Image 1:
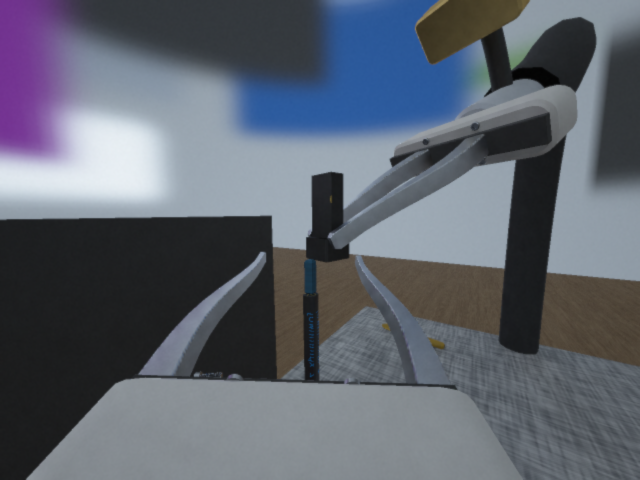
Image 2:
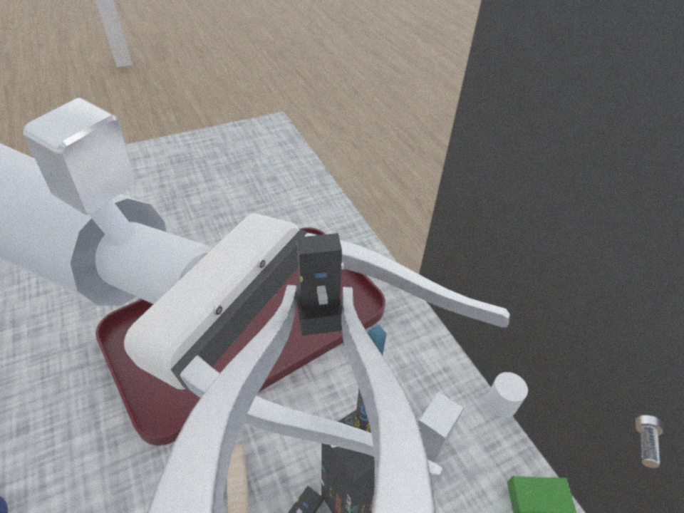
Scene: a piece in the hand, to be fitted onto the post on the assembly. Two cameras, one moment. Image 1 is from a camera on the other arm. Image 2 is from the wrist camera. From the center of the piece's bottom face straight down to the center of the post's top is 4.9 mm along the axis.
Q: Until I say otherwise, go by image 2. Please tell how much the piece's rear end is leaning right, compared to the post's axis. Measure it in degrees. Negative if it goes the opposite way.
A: 0

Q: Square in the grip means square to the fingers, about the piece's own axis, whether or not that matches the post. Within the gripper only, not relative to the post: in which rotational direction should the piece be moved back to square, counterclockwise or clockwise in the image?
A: Clockwise

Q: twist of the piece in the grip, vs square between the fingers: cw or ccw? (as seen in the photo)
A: ccw

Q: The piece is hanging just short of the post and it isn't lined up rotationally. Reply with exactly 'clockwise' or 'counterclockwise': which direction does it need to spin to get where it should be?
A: counterclockwise

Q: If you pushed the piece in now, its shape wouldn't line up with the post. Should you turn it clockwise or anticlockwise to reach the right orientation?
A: Turn it anticlockwise.

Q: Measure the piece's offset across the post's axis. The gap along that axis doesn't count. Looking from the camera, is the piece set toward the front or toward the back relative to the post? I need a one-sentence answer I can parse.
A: It is set toward the back.

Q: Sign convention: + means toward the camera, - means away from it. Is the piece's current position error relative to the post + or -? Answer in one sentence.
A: The error is -.
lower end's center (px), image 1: (327, 258)
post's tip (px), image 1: (310, 259)
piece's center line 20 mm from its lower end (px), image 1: (327, 218)
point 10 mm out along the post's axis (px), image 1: (309, 243)
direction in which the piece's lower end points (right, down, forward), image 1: [0.01, 0.99, 0.11]
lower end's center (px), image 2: (319, 317)
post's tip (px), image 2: (377, 330)
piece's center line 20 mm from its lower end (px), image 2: (319, 284)
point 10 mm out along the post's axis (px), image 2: (380, 315)
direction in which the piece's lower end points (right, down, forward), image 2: [-0.03, 0.69, 0.73]
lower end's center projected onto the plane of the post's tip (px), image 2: (319, 324)
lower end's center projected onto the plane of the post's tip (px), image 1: (327, 267)

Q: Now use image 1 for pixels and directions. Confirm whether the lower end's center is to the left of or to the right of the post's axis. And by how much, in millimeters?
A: 9.7 mm right

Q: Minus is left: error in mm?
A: 9.7 mm
